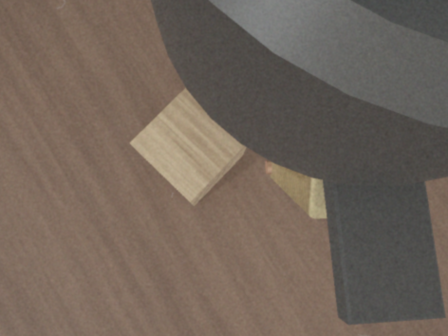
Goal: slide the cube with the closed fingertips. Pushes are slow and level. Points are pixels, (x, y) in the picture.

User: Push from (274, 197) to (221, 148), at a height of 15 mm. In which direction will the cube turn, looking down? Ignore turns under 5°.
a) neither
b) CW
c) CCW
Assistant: c
